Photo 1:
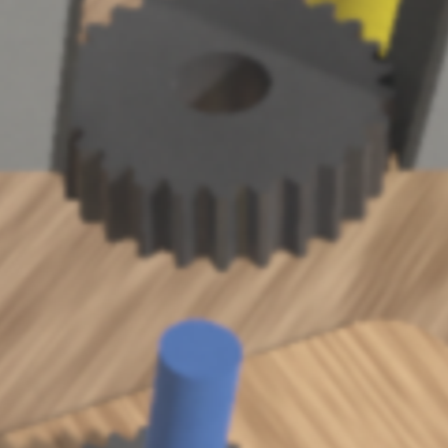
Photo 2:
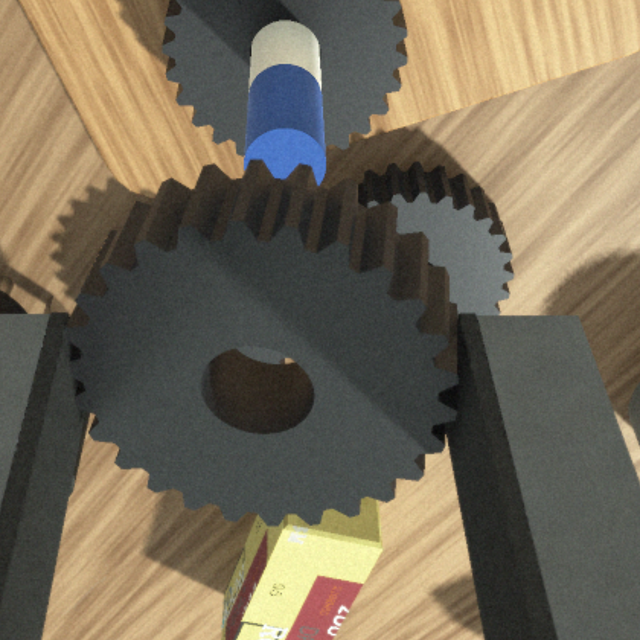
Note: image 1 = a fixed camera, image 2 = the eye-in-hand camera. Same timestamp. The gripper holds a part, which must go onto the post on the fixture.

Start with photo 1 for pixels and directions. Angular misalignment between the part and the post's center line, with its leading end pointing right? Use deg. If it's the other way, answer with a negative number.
7
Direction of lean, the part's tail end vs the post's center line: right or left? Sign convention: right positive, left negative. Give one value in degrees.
-7
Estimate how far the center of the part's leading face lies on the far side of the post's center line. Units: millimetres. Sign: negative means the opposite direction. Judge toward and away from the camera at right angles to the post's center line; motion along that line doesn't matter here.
-0.9
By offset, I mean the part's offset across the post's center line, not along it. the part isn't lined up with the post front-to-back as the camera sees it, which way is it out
forward, toward the camera
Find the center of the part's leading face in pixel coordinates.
[222, 157]
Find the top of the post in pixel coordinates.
[200, 349]
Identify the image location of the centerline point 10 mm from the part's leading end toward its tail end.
[222, 92]
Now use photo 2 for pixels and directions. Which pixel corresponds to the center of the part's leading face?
[272, 323]
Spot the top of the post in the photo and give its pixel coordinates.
[284, 165]
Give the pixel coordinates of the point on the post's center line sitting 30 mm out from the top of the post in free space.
[284, 299]
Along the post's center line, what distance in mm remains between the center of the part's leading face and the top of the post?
33.4 mm
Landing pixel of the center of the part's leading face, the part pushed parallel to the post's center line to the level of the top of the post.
[275, 169]
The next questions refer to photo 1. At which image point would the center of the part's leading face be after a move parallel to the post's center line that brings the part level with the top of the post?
[191, 352]
